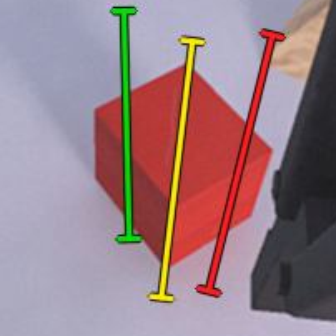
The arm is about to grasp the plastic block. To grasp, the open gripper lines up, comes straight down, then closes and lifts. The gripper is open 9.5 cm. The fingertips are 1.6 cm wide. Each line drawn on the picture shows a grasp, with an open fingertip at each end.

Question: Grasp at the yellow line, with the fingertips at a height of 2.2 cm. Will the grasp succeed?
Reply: Yes.
